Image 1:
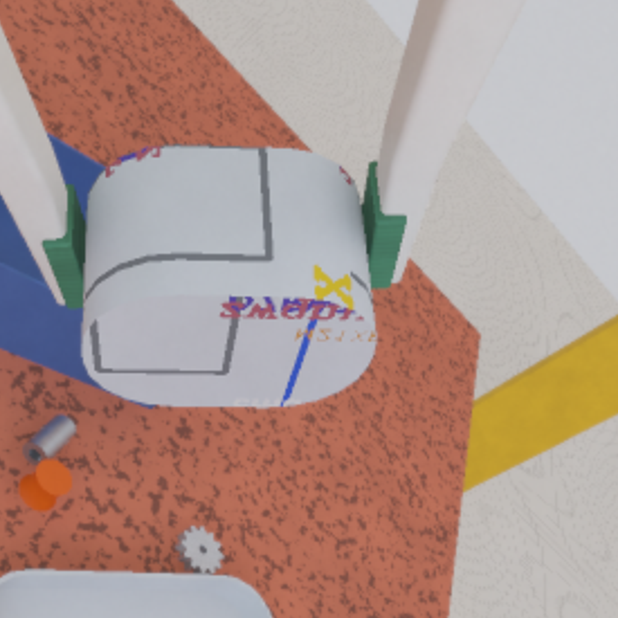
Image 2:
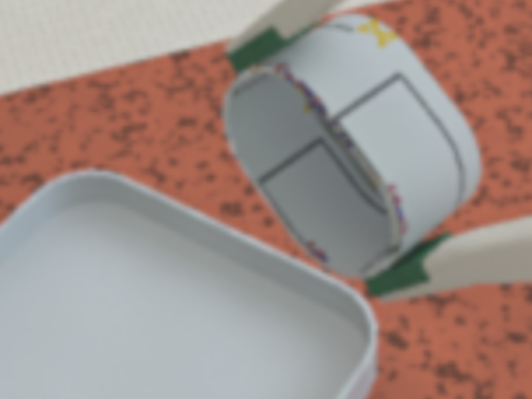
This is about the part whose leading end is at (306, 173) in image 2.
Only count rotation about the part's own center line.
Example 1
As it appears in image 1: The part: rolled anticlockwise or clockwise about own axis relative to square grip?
Clockwise
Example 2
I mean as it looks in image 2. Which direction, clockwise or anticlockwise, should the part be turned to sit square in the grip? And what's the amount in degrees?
Clockwise, 8 deg
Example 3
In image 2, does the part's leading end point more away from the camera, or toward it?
Toward
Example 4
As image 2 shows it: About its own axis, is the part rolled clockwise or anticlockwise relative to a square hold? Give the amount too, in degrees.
Anticlockwise, 8 deg
